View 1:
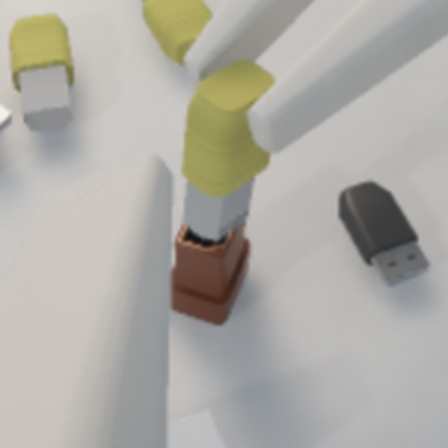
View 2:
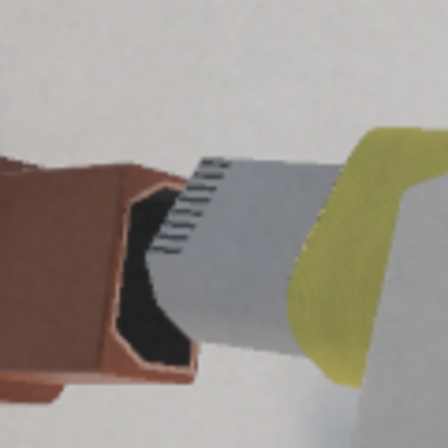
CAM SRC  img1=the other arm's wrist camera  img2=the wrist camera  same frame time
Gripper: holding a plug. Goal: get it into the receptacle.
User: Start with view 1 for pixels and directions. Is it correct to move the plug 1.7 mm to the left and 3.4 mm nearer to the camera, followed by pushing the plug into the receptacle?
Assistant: Not yet. That move goes the wrong way. Swing the plug's tail end 3 degrees to the left and 6 degrees nearer to the camera, pivoting on its tip. Twist it 26 degrees anticlockwise, as seen from its tail end. Shift the plug 1.7 mm to the left and 3.4 mm further from the camera. Then slide it straight in.
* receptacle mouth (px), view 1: (211, 222)
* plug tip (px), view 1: (218, 218)
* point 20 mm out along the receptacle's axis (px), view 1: (213, 172)
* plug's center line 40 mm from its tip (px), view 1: (235, 92)
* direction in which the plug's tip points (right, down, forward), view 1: [-0.07, 0.72, 0.69]
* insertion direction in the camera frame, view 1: [0.00, 0.65, 0.76]
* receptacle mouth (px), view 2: (162, 274)
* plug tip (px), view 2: (201, 236)
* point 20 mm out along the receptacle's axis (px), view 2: (338, 267)
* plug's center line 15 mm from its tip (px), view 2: (332, 249)
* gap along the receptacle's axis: 6.5 mm
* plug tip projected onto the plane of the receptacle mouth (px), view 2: (146, 239)
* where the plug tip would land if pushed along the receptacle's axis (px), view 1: (217, 233)
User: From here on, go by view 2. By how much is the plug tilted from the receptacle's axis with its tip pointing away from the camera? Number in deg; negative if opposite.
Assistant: 3
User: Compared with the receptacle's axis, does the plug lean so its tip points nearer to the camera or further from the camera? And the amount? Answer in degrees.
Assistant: further, 3 degrees
